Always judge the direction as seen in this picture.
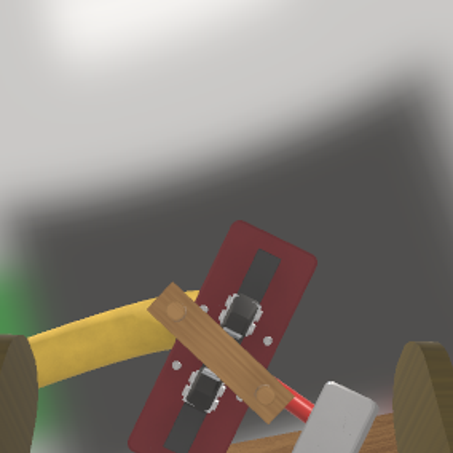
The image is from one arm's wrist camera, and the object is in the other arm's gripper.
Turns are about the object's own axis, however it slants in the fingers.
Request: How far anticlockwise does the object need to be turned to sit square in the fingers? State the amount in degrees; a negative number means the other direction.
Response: 17

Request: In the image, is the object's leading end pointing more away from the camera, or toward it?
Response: toward
